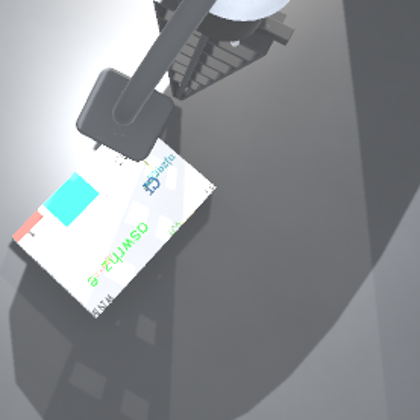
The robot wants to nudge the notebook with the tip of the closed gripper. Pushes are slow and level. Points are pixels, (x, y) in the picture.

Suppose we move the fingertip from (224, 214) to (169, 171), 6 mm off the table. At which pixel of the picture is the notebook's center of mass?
(114, 213)

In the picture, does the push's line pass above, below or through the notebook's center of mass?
Above it

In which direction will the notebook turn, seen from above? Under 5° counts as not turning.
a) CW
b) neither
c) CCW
c
